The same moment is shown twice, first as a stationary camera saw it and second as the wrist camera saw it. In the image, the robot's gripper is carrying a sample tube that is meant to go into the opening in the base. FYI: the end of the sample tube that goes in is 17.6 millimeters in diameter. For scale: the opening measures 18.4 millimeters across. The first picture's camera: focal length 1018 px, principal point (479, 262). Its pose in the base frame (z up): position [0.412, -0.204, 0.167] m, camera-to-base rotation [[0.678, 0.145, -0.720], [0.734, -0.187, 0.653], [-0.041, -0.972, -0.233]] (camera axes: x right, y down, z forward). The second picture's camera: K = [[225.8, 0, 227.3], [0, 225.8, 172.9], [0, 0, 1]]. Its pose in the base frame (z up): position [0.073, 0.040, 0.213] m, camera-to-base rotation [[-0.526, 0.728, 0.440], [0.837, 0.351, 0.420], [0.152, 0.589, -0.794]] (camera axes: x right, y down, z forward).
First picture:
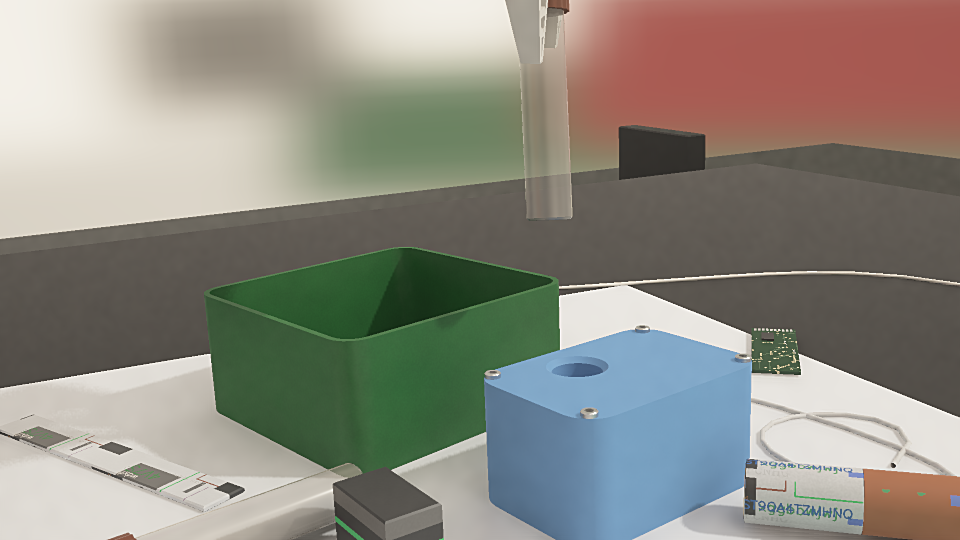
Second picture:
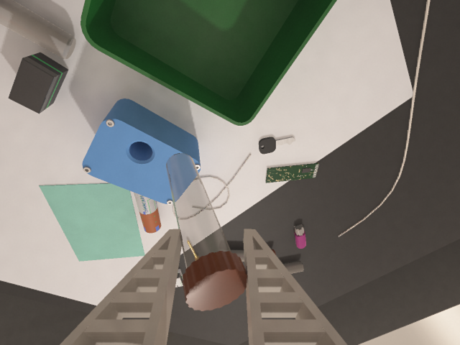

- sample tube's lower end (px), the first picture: (549, 219)
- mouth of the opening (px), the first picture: (577, 366)
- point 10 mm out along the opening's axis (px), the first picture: (576, 339)
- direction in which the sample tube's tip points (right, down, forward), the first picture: [0.05, 1.00, 0.06]
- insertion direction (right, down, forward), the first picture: [0.04, 0.97, 0.23]
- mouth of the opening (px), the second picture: (140, 152)
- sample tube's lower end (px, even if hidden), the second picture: (180, 164)
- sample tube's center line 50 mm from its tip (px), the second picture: (196, 218)
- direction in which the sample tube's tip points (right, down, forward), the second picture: [-0.32, -0.52, 0.79]
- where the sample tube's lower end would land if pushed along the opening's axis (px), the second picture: (181, 132)
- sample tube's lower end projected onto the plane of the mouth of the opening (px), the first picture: (552, 335)
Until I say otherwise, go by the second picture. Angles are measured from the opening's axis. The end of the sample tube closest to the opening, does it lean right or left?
It leans left.
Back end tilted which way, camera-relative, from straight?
Toward the camera.
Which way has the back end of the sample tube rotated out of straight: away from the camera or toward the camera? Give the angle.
Toward the camera, 6°
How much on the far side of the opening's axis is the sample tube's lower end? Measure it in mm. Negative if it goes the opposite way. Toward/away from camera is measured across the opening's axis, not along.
-25.7
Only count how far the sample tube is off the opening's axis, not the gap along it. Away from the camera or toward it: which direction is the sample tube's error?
Toward the camera.
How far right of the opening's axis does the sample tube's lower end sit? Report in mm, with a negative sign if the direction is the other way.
27.8
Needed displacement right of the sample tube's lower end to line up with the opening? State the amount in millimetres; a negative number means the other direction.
-27.8
